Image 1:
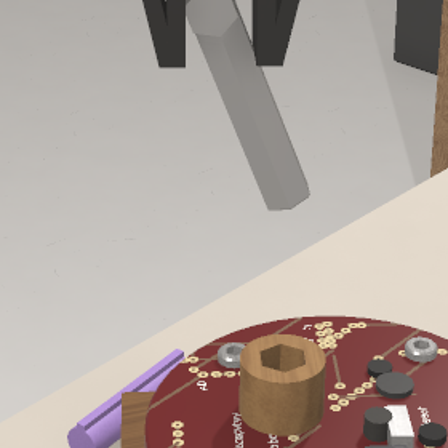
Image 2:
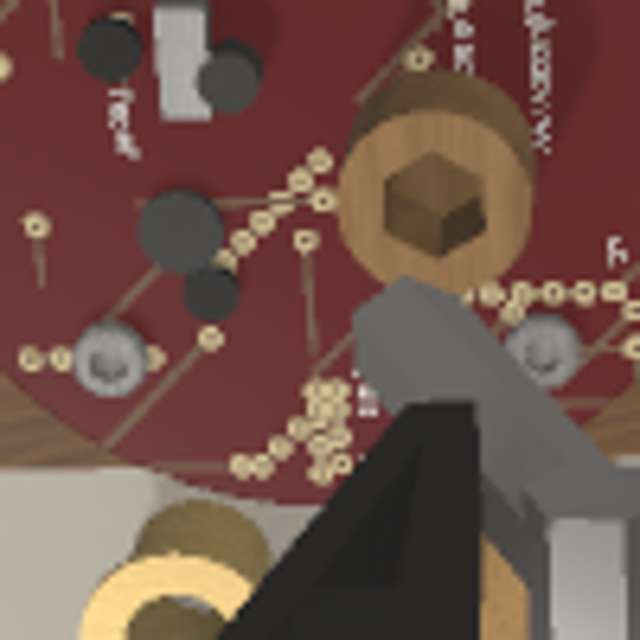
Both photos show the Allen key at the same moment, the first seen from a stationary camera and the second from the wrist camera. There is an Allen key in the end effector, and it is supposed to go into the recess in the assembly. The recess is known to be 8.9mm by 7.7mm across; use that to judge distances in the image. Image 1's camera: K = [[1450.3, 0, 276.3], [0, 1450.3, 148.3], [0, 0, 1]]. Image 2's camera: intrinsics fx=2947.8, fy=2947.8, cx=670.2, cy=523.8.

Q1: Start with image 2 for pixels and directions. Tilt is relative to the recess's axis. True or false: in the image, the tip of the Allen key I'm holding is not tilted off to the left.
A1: False

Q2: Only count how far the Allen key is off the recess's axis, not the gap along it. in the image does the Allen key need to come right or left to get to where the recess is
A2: right

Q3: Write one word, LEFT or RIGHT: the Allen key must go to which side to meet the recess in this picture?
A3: RIGHT

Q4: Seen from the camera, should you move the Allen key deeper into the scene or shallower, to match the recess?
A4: Deeper

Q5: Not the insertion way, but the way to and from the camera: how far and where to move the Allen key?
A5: 2.9 mm farther from the camera

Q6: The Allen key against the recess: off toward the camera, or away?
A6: toward the camera
